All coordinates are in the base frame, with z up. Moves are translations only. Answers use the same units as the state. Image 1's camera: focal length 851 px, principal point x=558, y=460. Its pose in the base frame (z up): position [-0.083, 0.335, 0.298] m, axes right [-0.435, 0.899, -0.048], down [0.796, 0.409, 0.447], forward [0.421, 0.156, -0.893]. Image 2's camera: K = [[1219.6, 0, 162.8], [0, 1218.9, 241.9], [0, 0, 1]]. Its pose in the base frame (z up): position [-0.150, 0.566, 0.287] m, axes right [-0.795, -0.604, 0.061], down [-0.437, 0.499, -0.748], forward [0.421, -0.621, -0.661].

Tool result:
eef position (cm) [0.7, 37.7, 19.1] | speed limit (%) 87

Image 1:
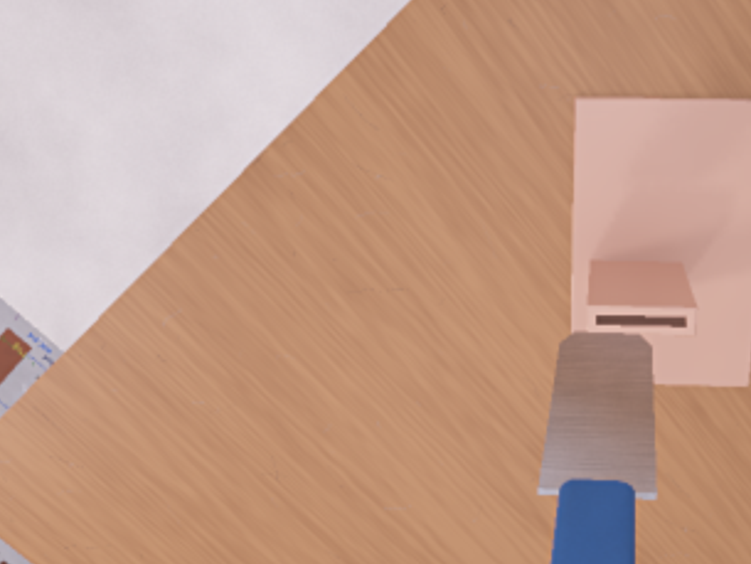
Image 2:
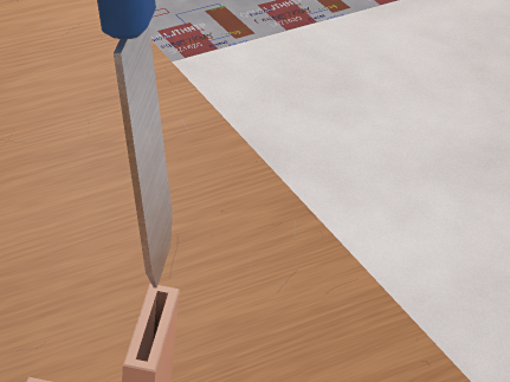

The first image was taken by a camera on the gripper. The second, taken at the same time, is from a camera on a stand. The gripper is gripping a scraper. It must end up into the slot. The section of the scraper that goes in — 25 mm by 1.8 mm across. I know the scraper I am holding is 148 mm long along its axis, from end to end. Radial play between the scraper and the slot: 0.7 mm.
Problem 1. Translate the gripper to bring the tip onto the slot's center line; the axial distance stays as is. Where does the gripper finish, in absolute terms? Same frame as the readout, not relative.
[0.2, 38.6, 19.1]
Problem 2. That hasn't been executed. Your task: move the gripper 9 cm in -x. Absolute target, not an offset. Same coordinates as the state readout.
[-8.3, 37.7, 19.1]
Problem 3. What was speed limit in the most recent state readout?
87%
